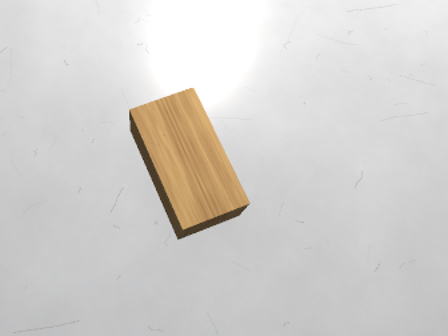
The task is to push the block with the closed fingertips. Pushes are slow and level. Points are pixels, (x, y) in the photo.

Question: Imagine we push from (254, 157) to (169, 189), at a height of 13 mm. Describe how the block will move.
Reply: It slides, and turns clockwise by about 55° (seen from above).

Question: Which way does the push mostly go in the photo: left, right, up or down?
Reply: left
